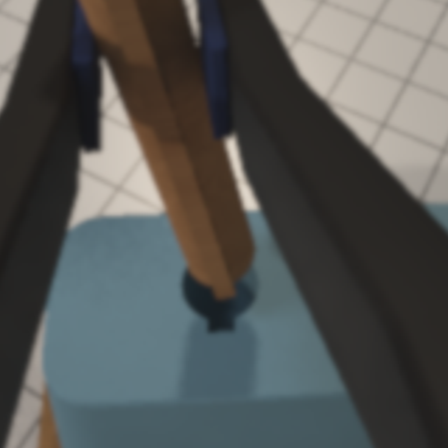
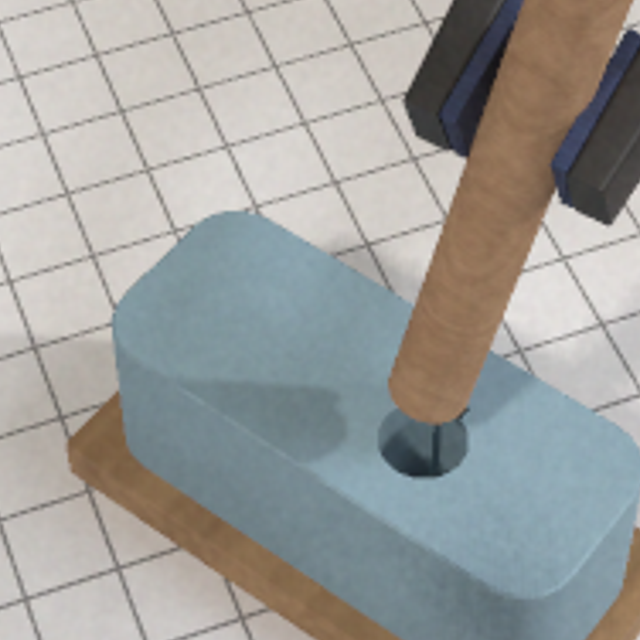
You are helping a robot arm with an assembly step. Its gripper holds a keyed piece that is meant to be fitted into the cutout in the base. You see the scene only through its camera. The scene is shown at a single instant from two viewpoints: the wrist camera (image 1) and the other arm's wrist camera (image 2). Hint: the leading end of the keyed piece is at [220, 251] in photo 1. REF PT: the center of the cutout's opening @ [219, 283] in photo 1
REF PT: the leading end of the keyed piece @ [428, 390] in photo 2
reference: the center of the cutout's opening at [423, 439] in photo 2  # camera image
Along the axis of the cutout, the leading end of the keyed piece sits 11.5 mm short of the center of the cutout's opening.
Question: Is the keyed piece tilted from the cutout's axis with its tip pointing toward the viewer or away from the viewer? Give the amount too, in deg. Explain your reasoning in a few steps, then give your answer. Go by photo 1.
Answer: If it were straight, the keyed piece would be seen about 32° from end-on
It's seen about 26° from end-on
Its upper end leans 32 - 26 = 6° toward the viewer, so its tip points away from the viewer
Answer: Away, 6°
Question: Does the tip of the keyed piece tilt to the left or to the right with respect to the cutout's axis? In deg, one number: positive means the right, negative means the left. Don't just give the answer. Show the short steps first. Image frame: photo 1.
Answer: Tip at [220, 251]
50 mm back along its center line: [163, 87]
If it were straight, that would be at [214, 46]
The difference has a component of 51.5 px to the left
At about 7.41 px/mm, that's 51.5 / 7.41 = 7.0 mm
Its upper end leans asin(7.0 / 50) = 8° that way, so its tip points to the right
Answer: 8
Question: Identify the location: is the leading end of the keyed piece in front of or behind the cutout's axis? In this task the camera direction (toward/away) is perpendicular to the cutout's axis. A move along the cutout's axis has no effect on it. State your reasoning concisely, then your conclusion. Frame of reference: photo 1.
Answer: Photo 1: tip at [220, 251], cutout at [219, 283]
Photo 2: tip at [428, 390], cutout at [423, 439]
Let g be the gap along the axis, d the offset away from photo 1's camera, and s the offset to the right in photo 1
s ≈ 0.3 mm
In photo 1 it looks 4.9 mm out along the axis: 0.5 g + 0.87 d = 4.9
In photo 2 it looks 7.1 mm out along the axis: 0.55 g - 0.7 d + 0.45 s = 7.1
Solving: g = 11.5 mm, d = -1.0 mm
Answer: In front
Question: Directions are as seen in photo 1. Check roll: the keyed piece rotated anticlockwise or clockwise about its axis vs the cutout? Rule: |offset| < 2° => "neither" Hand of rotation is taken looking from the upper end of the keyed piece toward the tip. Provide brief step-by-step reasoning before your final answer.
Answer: Across its tip, its midline runs from [186, 258] to [255, 245]
Matched to the cutout, that would run from [186, 255] to [255, 248]
So it's rolled about 5° anticlockwise
Answer: Anticlockwise
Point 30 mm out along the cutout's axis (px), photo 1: [216, 179]
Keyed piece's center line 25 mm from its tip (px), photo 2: [468, 285]
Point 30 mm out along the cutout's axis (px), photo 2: [430, 319]
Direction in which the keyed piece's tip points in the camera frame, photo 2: [-0.15, 0.63, 0.76]
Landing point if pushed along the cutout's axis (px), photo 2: [425, 434]
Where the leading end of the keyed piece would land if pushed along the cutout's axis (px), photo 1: [221, 289]
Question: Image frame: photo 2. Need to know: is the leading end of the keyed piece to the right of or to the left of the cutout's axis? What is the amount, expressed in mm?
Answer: Right, 0.3 mm
